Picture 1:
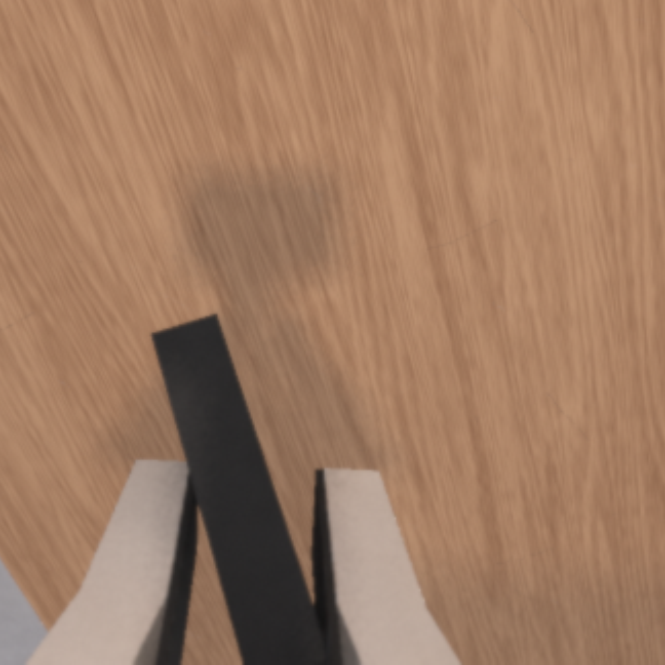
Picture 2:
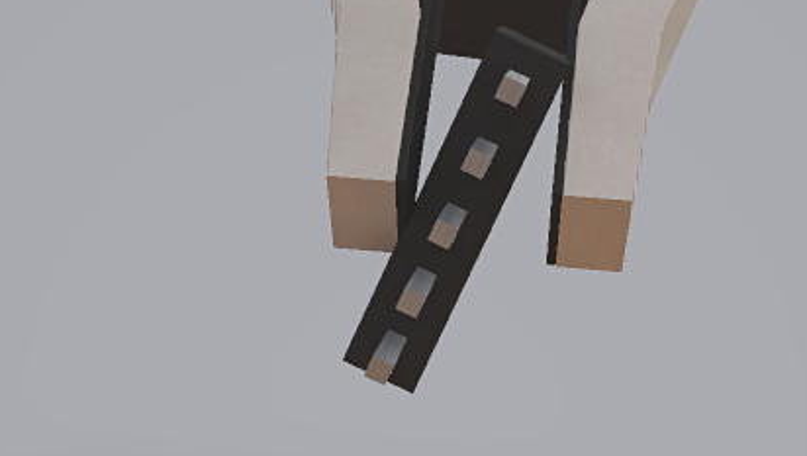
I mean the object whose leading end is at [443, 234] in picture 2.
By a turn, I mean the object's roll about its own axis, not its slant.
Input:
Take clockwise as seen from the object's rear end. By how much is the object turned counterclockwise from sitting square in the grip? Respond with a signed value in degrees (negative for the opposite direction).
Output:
21
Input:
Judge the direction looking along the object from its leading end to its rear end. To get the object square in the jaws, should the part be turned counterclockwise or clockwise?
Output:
counterclockwise
